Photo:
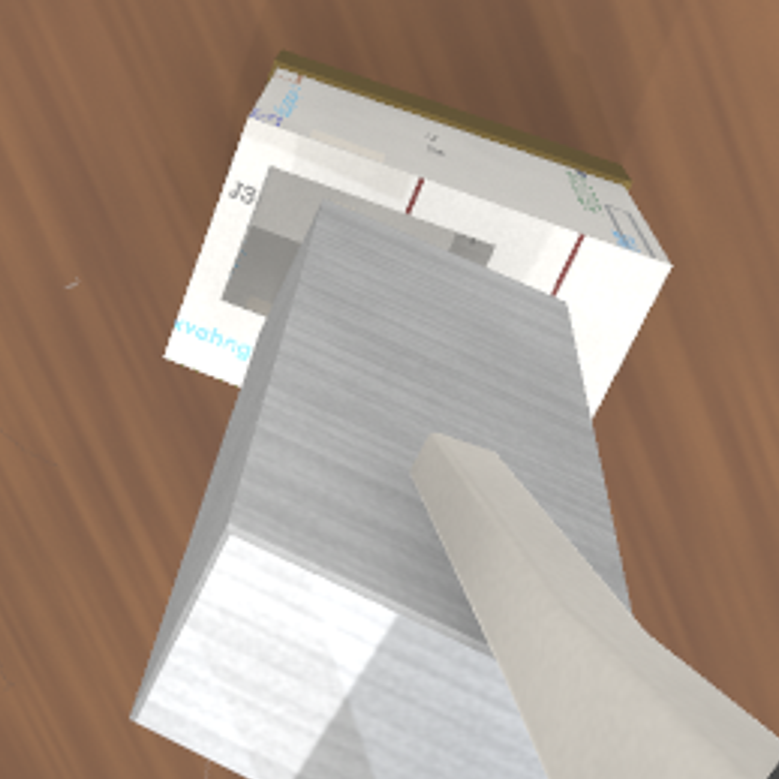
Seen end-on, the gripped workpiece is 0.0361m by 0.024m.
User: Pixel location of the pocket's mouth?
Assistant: [352, 274]
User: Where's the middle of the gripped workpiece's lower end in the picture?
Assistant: [406, 317]
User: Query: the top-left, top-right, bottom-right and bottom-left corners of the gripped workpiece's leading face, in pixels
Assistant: [325, 201], [561, 302], [484, 429], [263, 331]
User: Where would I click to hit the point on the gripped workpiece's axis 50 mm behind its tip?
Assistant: [390, 511]
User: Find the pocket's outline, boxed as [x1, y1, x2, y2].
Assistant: [220, 165, 495, 380]
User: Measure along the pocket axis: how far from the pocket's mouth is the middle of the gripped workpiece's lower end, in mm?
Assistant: 18.2 mm
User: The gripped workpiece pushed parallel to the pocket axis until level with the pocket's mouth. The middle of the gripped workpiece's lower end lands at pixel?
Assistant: [407, 275]
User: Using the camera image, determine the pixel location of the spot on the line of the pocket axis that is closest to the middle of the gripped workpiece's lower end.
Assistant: [346, 315]
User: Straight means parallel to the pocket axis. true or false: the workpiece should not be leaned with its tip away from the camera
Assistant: false
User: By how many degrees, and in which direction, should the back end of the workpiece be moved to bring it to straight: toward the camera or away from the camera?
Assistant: 3°, toward the camera
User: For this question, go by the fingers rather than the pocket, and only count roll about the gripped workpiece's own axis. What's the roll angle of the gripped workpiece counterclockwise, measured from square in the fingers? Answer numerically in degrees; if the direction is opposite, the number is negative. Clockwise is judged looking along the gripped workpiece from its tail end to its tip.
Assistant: -1
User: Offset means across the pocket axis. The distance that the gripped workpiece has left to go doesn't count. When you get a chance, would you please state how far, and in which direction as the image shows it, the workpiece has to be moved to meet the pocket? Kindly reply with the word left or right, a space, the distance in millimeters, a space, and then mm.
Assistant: left 8.4 mm
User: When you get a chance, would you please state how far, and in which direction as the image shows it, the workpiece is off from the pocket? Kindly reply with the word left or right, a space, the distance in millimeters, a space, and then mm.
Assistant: right 8.4 mm
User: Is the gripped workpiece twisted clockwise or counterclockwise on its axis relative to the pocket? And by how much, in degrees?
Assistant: Clockwise, 4 degrees
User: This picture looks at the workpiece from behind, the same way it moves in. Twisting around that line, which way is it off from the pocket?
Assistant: Clockwise.
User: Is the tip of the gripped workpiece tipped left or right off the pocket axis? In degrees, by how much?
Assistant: Right, 1 degree
